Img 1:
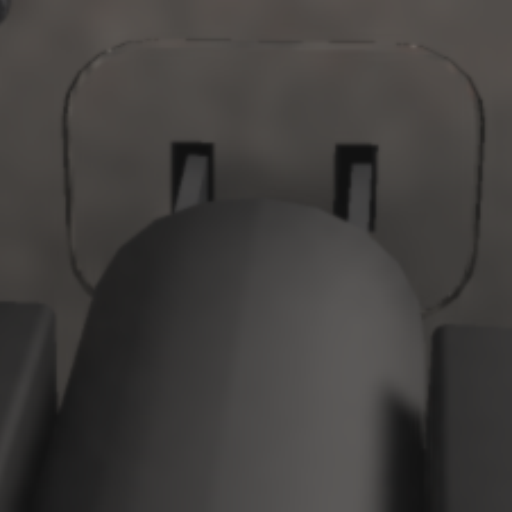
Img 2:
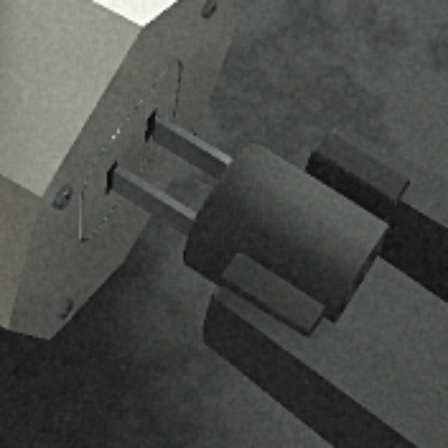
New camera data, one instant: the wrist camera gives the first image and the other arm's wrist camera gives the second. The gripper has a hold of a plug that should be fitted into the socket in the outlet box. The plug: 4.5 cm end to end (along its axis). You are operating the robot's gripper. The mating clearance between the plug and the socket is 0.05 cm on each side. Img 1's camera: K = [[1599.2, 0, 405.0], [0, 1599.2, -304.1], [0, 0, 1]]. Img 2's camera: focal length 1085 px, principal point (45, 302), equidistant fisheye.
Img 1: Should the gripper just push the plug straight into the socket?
No. Swing the plug's tail end 2° to the right, pivoting on its tip. Then push it straight in.
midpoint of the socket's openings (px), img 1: (274, 187)
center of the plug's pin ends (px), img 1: (279, 191)
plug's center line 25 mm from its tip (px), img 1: (244, 434)
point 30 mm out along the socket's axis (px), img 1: (249, 490)
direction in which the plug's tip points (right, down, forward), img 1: [0.01, -0.32, 0.95]
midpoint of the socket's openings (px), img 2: (131, 151)
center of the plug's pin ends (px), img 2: (134, 151)
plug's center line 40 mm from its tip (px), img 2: (331, 274)
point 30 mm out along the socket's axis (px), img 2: (281, 237)
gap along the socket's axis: 0.4 mm
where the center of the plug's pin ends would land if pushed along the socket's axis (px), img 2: (132, 150)
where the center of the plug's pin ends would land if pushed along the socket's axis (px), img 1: (279, 188)
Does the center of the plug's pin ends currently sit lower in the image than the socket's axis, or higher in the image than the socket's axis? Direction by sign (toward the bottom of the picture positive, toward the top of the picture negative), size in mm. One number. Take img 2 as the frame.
-0.4
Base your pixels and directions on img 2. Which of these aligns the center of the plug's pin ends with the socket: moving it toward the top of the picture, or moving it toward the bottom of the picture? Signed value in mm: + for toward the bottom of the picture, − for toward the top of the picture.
0.4
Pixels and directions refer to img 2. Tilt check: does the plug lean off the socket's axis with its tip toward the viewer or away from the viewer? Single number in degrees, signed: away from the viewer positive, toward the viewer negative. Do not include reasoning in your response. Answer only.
1
